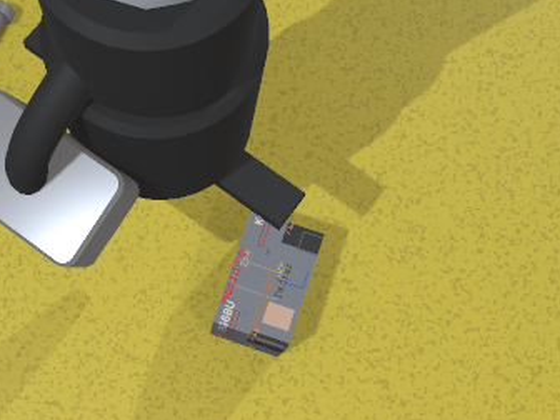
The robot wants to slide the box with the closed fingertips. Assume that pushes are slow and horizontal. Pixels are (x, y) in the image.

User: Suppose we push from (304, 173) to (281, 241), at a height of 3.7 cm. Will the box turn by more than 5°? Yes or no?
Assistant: No
